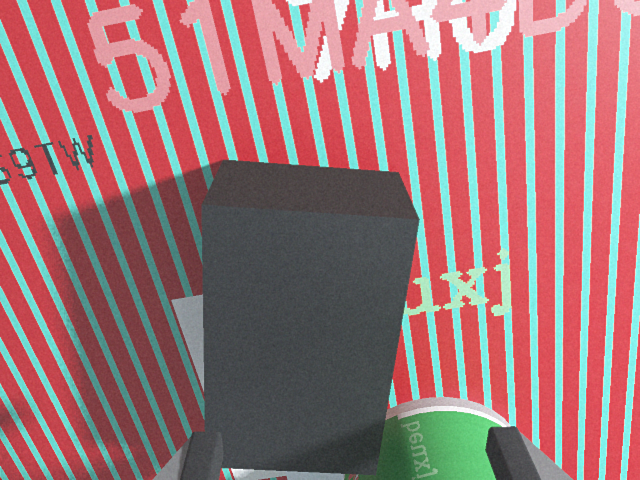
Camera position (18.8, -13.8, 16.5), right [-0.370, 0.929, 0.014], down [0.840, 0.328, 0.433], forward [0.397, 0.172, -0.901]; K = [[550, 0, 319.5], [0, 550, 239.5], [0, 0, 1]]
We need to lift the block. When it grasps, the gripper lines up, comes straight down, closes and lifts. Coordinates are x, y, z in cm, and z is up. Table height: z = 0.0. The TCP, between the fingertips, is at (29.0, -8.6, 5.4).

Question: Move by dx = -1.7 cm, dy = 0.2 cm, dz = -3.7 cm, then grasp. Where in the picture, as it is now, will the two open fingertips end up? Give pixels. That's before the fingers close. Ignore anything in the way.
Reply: (260, 320) and (484, 317)

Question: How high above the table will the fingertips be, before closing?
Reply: 1.7 cm

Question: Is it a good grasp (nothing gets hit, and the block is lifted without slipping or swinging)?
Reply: No

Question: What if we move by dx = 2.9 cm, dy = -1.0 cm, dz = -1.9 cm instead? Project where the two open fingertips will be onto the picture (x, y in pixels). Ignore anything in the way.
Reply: (174, 450) and (398, 446)

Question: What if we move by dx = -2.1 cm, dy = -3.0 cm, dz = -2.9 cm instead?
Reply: (161, 292) and (404, 289)

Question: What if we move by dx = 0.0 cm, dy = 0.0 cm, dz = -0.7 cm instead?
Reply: (224, 424) and (478, 419)

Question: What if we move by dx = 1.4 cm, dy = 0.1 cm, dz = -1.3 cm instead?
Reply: (218, 442) and (453, 438)

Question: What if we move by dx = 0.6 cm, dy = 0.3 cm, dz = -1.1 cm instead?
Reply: (231, 429) and (474, 425)

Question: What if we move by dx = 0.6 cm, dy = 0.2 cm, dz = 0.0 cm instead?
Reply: (222, 458) and (482, 453)
